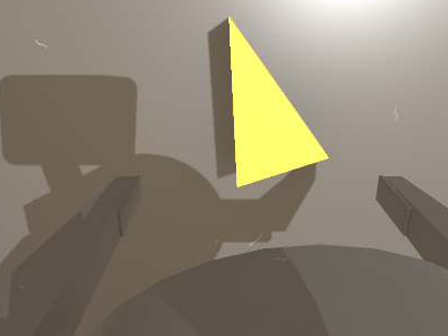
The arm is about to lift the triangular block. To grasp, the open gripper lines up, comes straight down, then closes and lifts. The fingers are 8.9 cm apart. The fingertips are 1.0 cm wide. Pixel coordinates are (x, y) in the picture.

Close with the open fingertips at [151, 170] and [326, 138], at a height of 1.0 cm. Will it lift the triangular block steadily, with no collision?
Yes.
